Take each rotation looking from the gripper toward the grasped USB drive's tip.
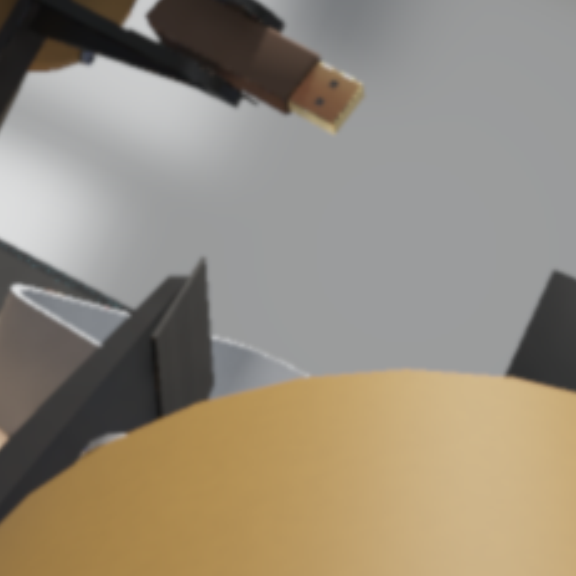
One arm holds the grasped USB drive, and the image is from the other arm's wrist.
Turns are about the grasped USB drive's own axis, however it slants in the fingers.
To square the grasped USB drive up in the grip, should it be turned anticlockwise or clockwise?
clockwise
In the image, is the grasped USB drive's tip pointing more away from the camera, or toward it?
toward
